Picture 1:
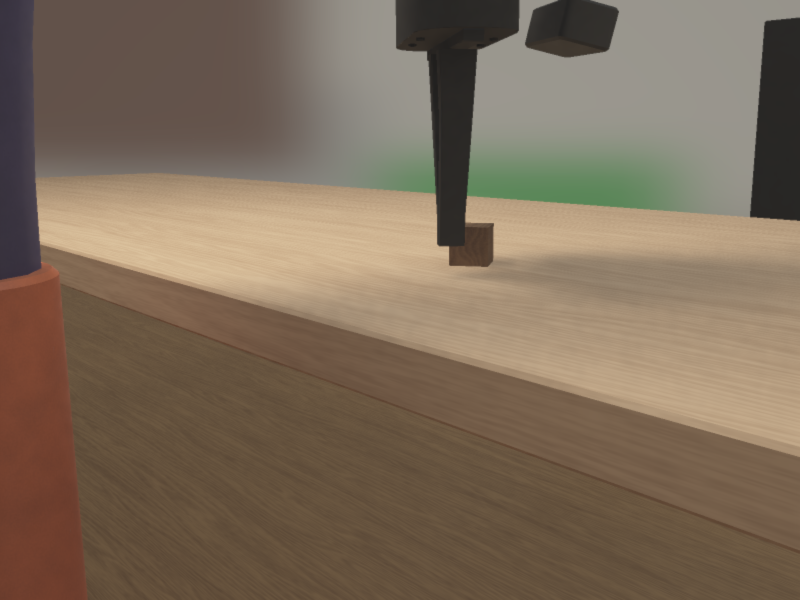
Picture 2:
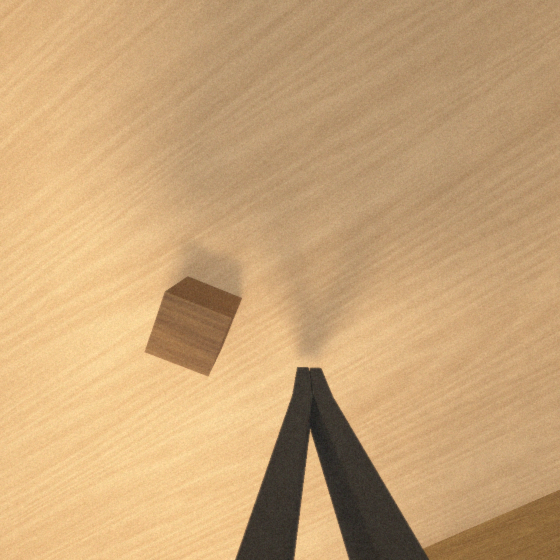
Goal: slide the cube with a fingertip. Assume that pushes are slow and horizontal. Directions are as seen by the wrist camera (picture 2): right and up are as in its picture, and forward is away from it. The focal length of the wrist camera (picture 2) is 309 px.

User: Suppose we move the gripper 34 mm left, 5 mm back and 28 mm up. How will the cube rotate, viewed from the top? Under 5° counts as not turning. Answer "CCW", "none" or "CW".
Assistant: CCW

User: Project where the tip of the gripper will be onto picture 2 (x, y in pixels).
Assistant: (218, 314)

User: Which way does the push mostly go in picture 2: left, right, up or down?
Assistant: left

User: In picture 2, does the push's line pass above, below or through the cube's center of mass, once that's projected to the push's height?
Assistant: Above it

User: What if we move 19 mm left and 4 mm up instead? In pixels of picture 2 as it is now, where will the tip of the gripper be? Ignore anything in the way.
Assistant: (259, 374)

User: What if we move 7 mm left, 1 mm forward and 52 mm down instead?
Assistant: (291, 516)

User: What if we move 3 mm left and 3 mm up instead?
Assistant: (300, 376)
